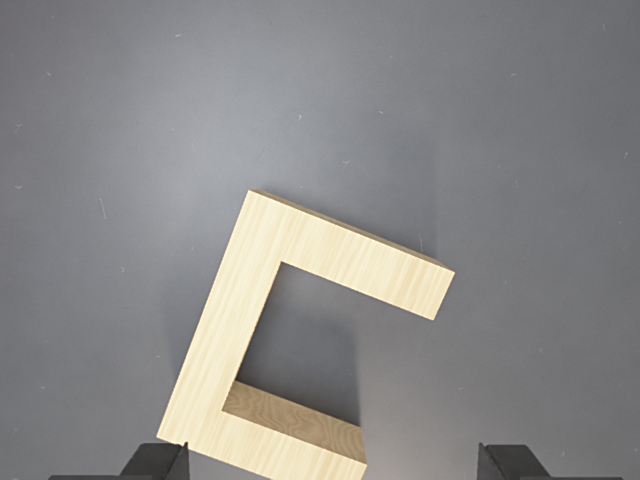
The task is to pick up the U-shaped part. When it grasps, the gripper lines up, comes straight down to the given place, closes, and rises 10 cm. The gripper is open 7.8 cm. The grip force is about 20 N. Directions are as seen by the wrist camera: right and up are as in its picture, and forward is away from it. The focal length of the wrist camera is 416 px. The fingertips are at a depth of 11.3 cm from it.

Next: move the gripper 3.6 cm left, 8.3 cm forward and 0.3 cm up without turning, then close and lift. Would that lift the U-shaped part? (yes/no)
yes

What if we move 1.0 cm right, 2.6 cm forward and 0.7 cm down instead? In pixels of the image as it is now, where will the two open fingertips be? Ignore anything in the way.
[245, 448] and [478, 449]

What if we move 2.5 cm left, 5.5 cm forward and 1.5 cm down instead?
[169, 432] and [363, 432]

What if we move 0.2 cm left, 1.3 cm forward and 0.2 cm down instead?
[195, 453] and [453, 454]

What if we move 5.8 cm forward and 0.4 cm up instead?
[234, 383] and [423, 383]
